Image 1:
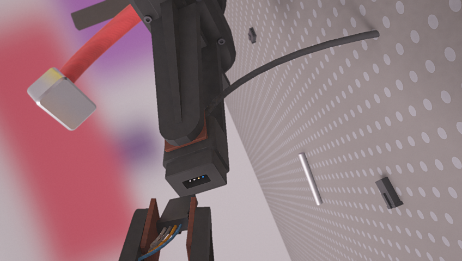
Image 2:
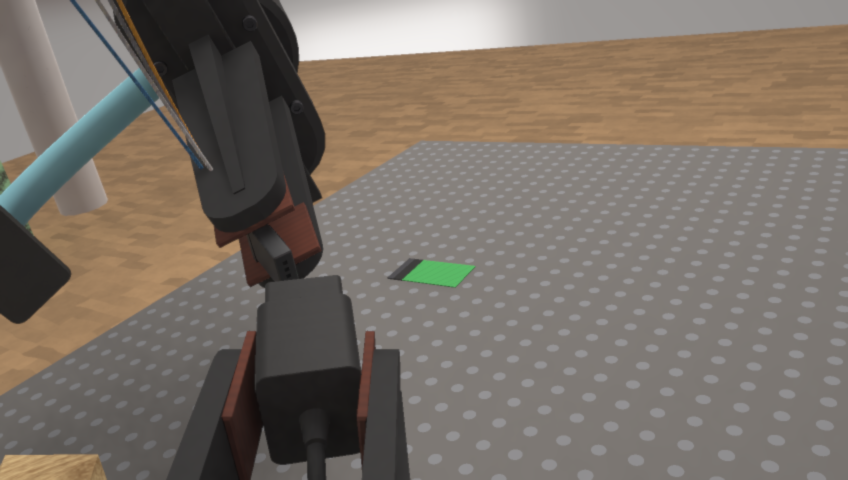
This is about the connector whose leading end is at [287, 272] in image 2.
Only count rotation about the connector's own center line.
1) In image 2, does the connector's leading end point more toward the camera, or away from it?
Toward
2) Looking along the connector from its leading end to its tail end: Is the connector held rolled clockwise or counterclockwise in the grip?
Clockwise
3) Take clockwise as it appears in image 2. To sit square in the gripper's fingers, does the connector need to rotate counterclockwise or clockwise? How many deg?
Counterclockwise, 14 degrees
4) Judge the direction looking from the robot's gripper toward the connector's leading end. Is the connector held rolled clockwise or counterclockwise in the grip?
Counterclockwise
